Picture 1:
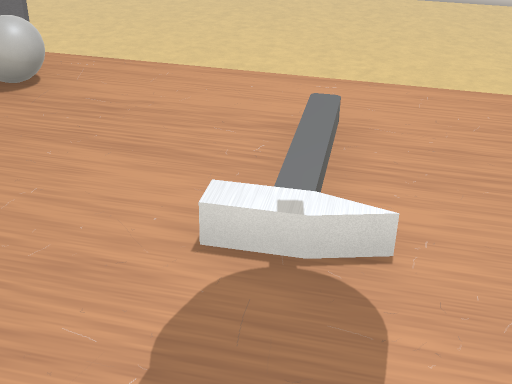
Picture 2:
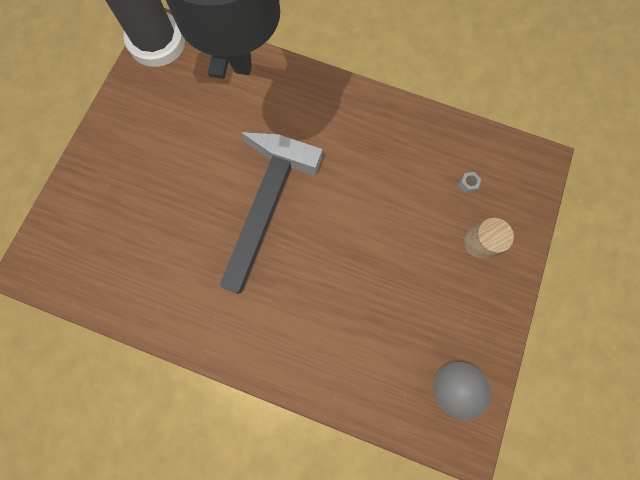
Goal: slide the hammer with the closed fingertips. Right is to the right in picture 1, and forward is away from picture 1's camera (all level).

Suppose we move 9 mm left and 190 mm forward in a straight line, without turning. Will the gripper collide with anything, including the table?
No.
